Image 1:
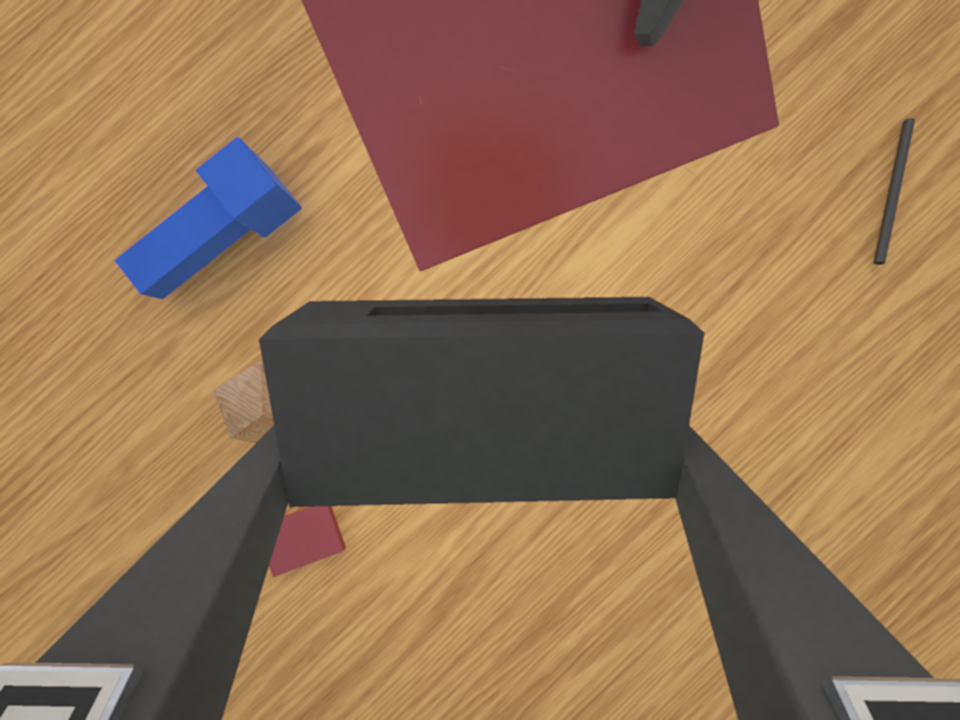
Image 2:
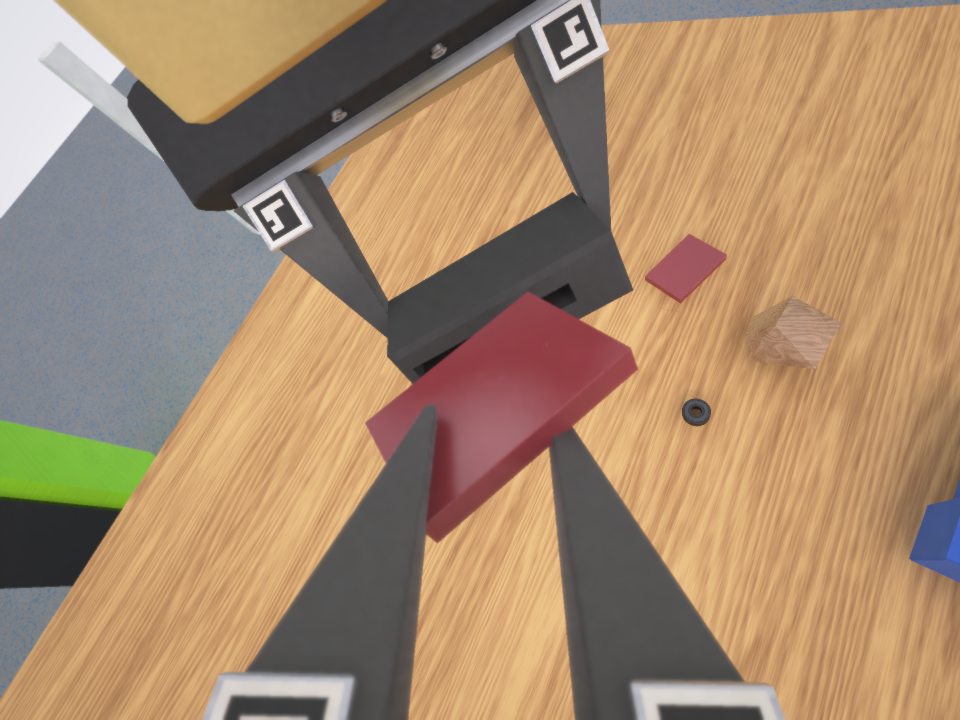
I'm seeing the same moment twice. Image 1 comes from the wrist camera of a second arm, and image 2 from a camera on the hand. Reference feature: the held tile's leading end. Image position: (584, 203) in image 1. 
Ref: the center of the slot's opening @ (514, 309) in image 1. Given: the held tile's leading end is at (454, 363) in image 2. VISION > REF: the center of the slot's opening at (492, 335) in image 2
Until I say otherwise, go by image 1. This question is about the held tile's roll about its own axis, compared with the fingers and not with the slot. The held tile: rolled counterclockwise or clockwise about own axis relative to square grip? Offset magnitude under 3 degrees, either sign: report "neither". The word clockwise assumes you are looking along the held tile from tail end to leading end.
counterclockwise
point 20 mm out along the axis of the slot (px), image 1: (516, 199)
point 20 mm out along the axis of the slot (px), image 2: (505, 376)
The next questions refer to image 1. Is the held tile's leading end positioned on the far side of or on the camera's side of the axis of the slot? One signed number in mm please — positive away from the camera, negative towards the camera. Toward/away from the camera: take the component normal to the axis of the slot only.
-10
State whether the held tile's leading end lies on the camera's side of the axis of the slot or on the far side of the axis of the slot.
camera's side
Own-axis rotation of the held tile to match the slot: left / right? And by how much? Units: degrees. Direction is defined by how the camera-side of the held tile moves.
right, 3 degrees
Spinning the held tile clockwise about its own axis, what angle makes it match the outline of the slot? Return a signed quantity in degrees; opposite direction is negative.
-3
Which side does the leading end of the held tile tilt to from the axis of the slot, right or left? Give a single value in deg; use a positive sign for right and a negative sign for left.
21
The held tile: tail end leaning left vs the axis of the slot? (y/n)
yes
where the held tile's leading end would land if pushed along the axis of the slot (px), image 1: (576, 324)
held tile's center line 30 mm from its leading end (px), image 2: (513, 421)
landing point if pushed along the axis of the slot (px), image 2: (447, 323)
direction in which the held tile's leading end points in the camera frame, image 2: [-0.47, -0.42, 0.78]
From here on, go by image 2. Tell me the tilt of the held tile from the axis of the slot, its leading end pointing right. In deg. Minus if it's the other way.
-21
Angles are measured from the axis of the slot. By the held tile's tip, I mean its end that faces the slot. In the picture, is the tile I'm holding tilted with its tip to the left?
Yes
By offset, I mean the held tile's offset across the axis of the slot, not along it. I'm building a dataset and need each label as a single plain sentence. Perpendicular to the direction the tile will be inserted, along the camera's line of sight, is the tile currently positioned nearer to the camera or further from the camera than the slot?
It is positioned nearer to the camera.
